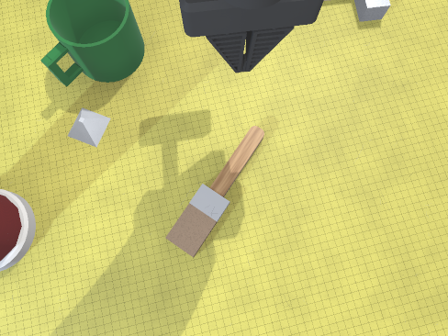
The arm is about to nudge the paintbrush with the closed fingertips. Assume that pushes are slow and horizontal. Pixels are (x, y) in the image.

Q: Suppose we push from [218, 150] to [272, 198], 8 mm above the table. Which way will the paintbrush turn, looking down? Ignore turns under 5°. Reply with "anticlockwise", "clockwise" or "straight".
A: clockwise
